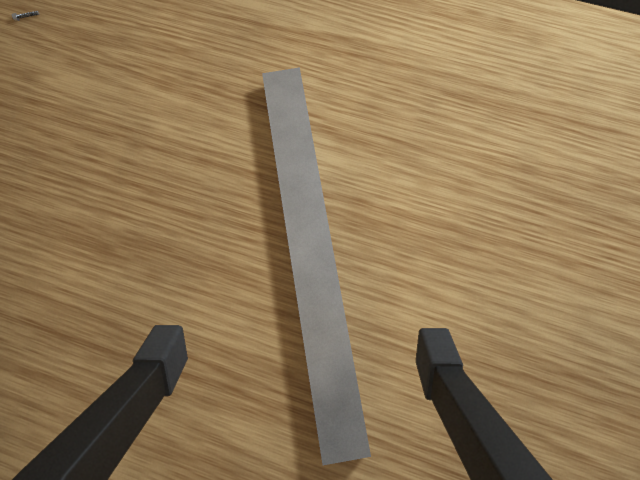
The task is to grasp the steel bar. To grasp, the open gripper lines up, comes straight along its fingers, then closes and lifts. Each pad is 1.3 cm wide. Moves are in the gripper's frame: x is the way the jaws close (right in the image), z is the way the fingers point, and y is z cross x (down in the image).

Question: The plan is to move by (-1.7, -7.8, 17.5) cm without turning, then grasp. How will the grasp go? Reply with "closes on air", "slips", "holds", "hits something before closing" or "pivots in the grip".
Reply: closes on air

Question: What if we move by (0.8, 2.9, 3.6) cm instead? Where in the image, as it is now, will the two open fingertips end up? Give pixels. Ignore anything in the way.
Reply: (237, 344) and (414, 346)

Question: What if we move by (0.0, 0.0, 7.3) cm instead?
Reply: (231, 251) and (389, 252)

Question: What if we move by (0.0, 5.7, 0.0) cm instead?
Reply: (204, 456) and (403, 460)

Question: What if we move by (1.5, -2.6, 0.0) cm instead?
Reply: (222, 279) and (471, 281)

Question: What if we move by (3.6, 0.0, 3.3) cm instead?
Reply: (295, 293) and (489, 295)

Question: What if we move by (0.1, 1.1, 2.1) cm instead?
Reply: (207, 332) and (405, 334)

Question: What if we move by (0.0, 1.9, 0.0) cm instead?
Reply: (193, 385) and (411, 388)
